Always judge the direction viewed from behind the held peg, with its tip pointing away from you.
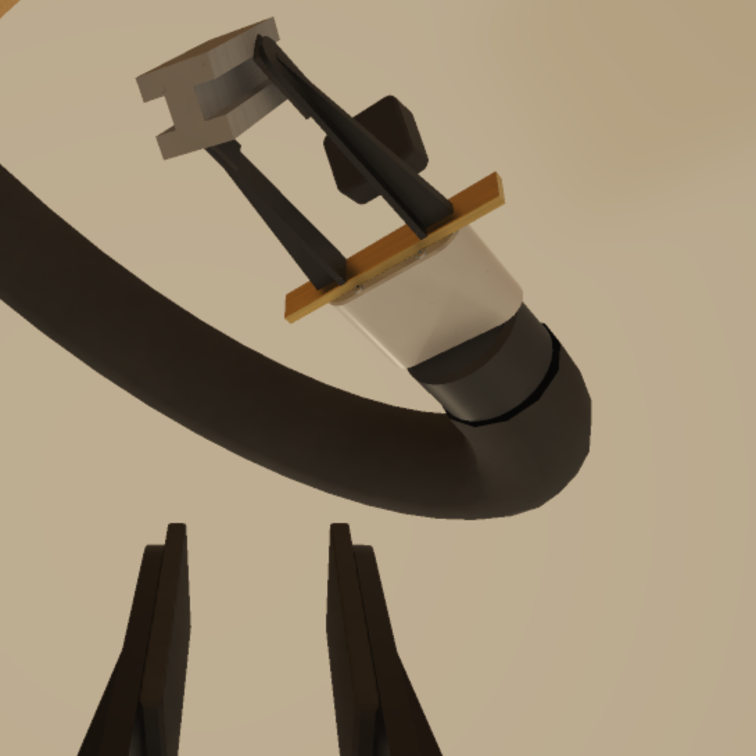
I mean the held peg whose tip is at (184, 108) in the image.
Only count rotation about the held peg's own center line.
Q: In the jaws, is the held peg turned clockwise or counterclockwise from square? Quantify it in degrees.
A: Counterclockwise, 18 degrees
